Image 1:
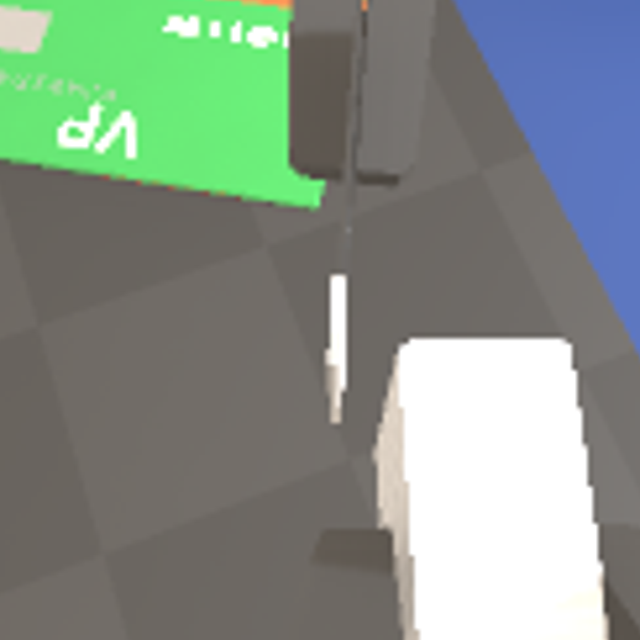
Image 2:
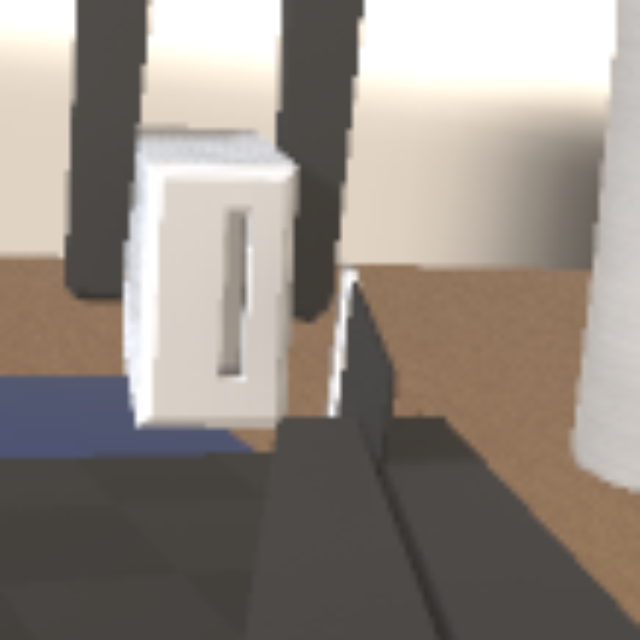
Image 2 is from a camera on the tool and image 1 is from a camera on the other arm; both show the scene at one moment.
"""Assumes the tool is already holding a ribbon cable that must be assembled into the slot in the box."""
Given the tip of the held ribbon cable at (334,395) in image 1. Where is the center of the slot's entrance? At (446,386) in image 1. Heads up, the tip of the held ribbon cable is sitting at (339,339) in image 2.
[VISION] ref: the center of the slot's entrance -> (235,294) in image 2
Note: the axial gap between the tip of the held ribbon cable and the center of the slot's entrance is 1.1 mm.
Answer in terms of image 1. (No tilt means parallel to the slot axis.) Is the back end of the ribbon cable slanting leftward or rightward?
It slants rightward.
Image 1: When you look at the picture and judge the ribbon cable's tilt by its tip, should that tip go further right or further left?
The tip should go further right.
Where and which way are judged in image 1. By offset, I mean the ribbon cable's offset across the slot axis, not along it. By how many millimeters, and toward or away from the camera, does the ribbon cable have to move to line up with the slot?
3 mm toward the camera.
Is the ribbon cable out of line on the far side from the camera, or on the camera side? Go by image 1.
On the far side from the camera, 3 mm.
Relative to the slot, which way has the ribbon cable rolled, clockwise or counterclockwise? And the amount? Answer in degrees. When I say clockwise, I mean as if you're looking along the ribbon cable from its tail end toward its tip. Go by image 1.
Clockwise, 4°
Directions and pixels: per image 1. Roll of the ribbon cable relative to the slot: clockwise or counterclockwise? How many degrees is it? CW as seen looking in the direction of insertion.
Clockwise, 4°
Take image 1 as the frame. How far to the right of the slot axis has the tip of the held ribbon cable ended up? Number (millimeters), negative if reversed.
-12
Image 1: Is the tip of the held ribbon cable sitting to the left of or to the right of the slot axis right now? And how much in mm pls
Left, 12 mm
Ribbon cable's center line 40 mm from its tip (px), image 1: (355,90)
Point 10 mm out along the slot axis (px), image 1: (439,300)
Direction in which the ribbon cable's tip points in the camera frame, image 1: [-0.05, 0.85, -0.52]
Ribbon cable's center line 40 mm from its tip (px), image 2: (372,449)
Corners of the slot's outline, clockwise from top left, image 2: (228,210), (250,211), (242,377), (220,377)
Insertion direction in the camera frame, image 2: [-0.12, -0.03, 0.99]
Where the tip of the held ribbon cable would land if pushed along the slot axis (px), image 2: (337,337)
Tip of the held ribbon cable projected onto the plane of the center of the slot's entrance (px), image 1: (334,405)
